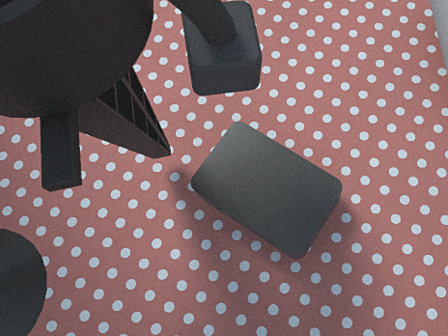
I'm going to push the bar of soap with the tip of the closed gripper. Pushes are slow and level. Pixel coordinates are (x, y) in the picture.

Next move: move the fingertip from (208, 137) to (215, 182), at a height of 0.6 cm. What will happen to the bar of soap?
It slides, and turns counterclockwise by about 20° (seen from above).
